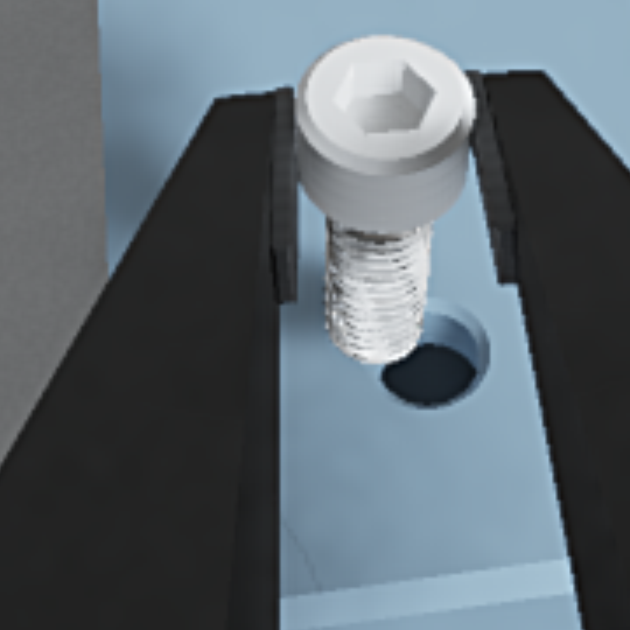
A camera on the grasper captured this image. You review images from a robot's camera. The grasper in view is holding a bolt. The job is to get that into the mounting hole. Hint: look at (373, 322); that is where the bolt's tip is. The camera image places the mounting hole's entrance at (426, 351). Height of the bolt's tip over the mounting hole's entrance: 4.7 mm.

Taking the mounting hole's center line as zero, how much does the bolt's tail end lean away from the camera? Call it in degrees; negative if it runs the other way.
-0.8
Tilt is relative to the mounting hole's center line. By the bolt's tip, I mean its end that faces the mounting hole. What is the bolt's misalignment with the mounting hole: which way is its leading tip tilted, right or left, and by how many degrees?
Left, 5.1 degrees
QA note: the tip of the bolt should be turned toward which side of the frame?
Right
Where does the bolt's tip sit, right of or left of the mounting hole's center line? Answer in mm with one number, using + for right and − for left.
-4.0
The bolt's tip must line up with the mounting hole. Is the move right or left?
right
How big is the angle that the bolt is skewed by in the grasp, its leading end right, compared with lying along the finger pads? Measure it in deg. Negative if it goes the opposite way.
-5.1
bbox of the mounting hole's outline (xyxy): [373, 306, 479, 399]
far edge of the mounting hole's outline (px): (421, 306)
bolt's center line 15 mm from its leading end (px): (379, 209)
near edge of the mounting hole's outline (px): (431, 399)
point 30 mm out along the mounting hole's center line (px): (407, 116)
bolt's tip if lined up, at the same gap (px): (423, 318)
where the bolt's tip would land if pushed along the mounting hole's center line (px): (377, 354)
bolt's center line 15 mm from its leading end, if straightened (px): (361, 208)
